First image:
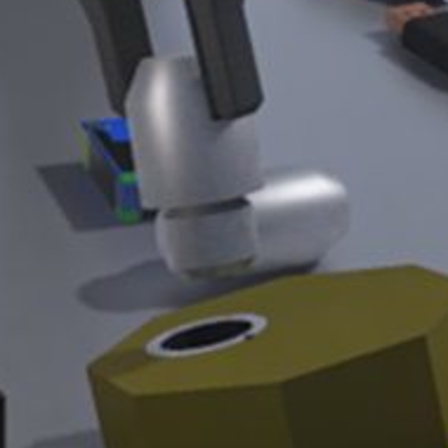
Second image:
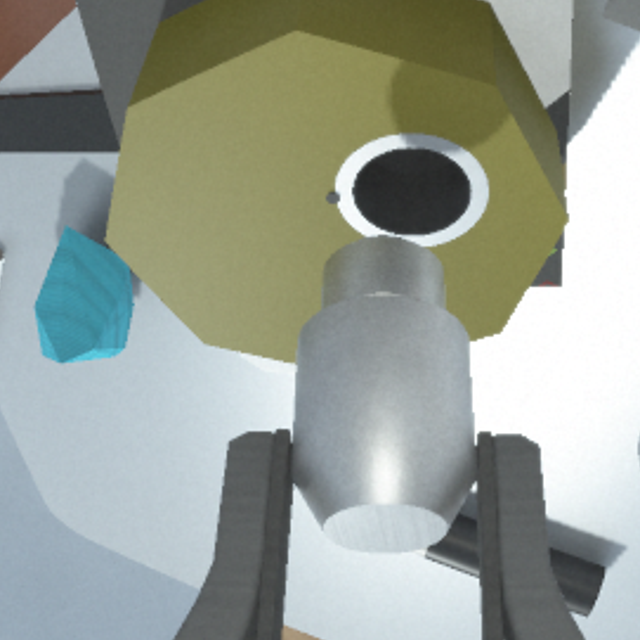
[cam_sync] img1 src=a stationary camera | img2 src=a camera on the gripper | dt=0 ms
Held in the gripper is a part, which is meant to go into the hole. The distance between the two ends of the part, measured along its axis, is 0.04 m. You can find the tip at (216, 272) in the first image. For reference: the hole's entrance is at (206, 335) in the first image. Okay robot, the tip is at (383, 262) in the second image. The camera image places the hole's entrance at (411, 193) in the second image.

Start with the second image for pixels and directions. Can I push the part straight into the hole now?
No. Swing the part's rear end 5.1° toward the viewer, pivoting on its tip. Shift the part 3.8 mm to the right and 2.5 mm toward the viewer. Then guide it straight in.
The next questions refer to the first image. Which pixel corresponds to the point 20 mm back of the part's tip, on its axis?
(198, 163)
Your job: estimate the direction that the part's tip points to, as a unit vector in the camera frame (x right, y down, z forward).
[0.14, 0.98, 0.11]
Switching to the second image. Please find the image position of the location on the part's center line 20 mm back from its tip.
(383, 386)
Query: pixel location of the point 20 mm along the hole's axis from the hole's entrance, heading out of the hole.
(410, 297)
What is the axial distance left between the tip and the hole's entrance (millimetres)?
11.4
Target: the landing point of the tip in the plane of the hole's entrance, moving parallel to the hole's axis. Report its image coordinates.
(385, 205)
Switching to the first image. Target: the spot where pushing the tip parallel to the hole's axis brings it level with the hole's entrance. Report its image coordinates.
(229, 332)
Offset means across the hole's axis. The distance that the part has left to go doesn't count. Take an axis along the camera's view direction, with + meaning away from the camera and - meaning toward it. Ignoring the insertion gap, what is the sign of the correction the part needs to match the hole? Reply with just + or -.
+
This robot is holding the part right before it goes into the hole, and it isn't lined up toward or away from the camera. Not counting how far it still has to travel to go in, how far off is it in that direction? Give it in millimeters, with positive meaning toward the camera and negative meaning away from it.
+1.7 mm
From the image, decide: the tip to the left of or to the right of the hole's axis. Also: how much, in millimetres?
4.2 mm right
